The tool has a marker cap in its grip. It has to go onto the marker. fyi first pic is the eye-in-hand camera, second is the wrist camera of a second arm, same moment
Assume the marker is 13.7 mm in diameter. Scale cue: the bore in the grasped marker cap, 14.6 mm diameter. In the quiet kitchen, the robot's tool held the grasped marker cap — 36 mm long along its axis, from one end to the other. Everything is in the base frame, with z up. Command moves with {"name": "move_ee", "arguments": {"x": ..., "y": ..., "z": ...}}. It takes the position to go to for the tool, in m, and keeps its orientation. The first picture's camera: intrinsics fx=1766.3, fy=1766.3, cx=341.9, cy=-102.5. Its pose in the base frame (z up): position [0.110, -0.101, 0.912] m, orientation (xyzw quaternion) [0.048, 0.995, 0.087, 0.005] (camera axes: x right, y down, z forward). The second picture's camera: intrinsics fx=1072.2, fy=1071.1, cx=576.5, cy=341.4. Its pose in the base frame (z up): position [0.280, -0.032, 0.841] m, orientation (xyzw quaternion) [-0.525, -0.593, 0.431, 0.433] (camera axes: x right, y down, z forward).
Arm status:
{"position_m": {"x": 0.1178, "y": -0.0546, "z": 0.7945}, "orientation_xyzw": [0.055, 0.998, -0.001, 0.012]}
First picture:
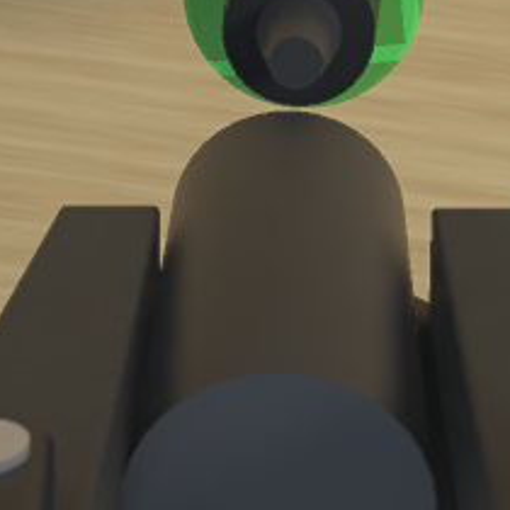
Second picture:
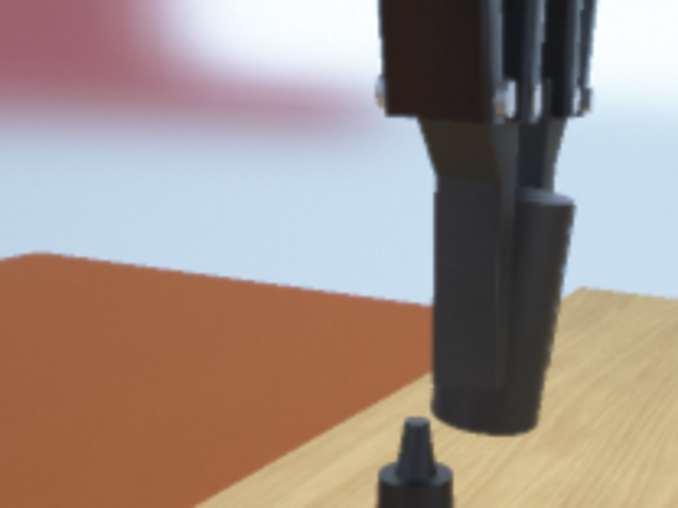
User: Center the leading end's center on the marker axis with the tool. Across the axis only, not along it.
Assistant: {"name": "move_ee", "arguments": {"x": 0.1162, "y": -0.0658, "z": 0.7945}}
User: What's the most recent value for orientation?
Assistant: [0.055, 0.998, -0.001, 0.012]
